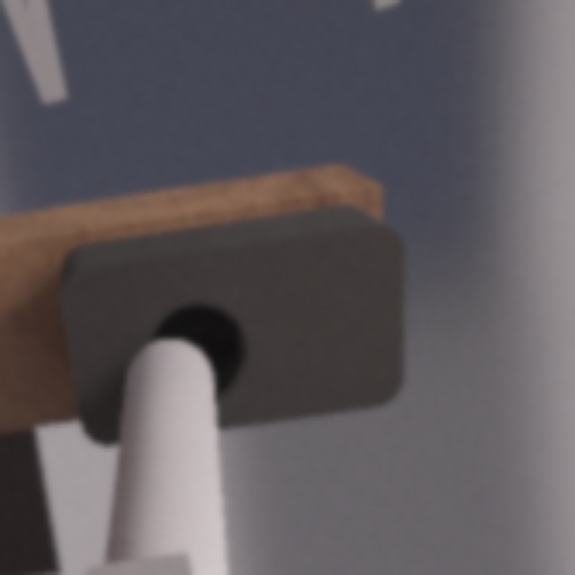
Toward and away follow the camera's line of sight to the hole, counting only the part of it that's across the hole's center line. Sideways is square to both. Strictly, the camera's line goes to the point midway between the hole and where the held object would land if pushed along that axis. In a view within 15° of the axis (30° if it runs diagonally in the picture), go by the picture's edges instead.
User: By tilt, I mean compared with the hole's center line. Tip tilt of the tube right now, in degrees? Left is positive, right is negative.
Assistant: -5.4°
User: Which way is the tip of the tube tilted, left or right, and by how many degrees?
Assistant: Right, 5.4 degrees
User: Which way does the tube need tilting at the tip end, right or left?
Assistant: Left
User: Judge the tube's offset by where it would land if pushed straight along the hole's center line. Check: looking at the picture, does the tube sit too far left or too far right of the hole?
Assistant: Too far left
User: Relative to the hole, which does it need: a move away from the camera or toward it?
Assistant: toward
